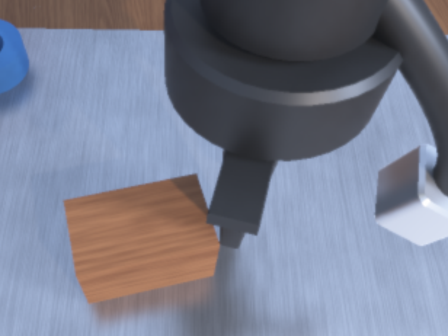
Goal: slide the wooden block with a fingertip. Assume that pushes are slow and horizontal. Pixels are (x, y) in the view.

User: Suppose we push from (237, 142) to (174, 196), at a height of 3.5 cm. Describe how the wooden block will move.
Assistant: It slides along with almost no turn.
